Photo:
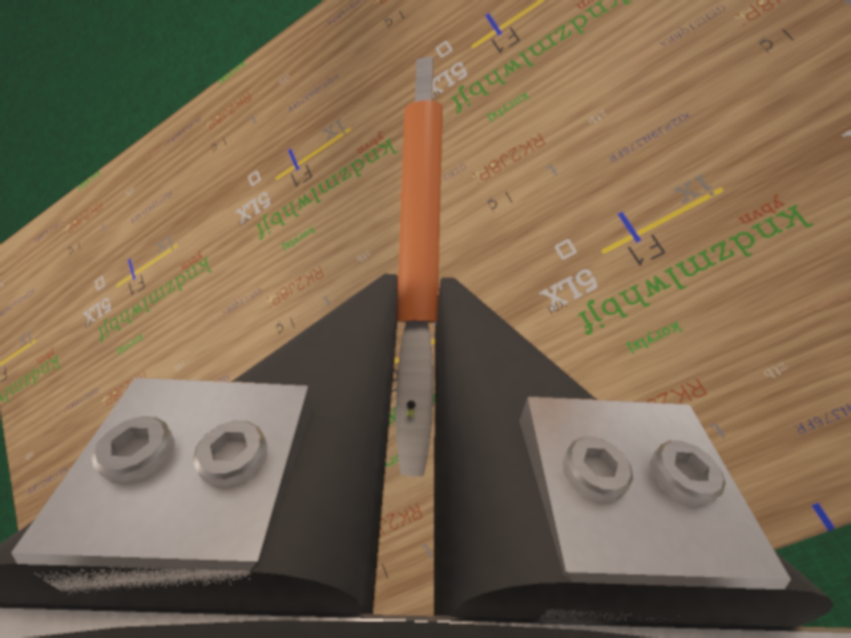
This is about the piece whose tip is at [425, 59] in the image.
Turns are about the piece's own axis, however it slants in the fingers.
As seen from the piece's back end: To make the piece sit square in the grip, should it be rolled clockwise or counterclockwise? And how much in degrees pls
19° clockwise
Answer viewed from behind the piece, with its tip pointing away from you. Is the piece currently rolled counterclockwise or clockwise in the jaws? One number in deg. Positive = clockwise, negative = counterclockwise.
-19
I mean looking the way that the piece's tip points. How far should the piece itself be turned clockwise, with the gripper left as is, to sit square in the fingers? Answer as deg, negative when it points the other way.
19
